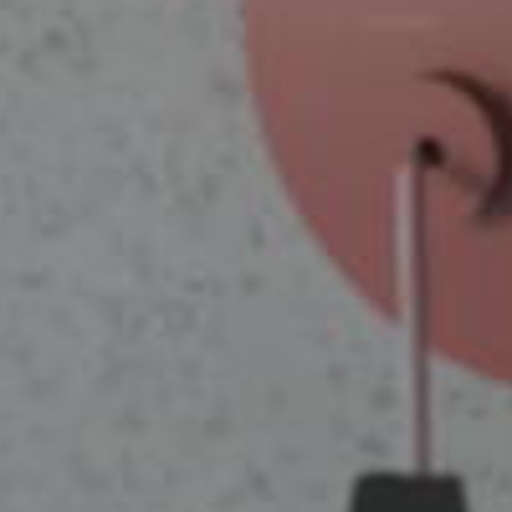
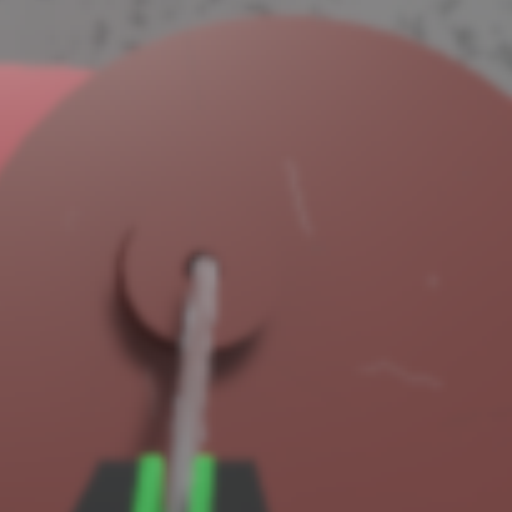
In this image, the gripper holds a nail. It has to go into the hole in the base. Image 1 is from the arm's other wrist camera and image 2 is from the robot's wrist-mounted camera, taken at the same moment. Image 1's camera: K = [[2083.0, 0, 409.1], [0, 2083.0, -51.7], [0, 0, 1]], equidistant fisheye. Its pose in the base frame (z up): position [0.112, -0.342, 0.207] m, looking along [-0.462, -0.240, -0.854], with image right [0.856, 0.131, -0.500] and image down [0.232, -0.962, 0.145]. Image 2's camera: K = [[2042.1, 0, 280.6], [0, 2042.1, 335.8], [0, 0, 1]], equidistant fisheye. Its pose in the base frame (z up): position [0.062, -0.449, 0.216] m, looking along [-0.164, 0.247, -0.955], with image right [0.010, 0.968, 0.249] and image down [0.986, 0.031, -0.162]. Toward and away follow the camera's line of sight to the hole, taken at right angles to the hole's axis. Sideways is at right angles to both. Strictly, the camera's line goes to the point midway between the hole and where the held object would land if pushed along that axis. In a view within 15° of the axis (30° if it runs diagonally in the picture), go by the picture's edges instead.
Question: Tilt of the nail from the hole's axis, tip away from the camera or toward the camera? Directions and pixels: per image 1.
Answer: away
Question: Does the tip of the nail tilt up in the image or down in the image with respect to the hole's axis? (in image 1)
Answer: up
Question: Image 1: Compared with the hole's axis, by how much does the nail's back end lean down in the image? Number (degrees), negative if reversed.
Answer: 29
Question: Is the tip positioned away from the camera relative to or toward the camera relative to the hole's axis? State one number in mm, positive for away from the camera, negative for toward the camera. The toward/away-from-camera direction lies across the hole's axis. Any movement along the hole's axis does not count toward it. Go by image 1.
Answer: 1
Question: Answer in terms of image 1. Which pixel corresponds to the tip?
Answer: [413, 154]
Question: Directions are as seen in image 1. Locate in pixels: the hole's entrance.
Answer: [429, 152]
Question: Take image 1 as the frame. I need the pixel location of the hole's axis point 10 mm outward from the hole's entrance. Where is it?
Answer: [376, 177]
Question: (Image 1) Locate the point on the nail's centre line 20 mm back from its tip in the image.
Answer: [414, 274]
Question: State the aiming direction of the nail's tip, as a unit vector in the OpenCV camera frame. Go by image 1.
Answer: [0.00, -0.45, 0.89]
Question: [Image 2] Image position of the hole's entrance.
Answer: [202, 269]
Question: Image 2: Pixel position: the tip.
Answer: [205, 256]
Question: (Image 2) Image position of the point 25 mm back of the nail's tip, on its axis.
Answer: [194, 362]
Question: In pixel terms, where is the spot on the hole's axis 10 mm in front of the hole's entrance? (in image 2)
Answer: [226, 247]
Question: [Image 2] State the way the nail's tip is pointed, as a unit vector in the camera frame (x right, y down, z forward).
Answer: [0.00, -0.37, 0.93]
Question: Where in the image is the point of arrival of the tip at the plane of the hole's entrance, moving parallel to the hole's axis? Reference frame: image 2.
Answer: [201, 260]
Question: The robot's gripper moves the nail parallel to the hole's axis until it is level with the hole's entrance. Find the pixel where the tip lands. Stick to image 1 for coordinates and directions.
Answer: [422, 150]
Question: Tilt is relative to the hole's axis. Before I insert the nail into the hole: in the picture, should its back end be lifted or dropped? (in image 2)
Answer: Lifted
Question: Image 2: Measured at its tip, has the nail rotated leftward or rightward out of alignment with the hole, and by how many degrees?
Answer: Rightward, 12°
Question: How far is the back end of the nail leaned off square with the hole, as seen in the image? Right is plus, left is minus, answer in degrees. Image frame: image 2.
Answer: -12°
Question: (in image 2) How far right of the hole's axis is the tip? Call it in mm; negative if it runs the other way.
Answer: 0
